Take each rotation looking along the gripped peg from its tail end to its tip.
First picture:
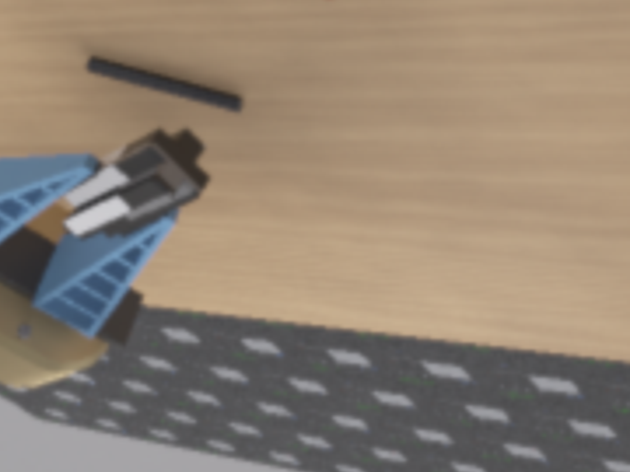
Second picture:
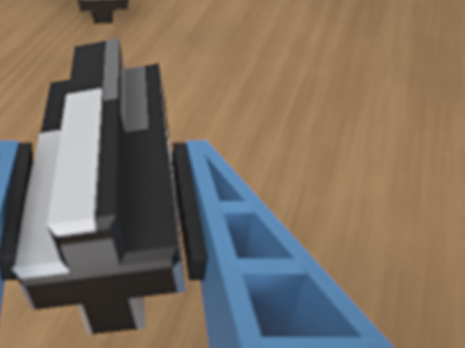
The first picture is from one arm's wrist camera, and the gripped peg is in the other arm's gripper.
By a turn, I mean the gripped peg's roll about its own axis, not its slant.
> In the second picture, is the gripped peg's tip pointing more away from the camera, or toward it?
away
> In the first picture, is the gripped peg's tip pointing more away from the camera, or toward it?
toward
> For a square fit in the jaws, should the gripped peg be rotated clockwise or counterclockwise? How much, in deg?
clockwise, 12°
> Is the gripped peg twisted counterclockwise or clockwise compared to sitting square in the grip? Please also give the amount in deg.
counterclockwise, 12°
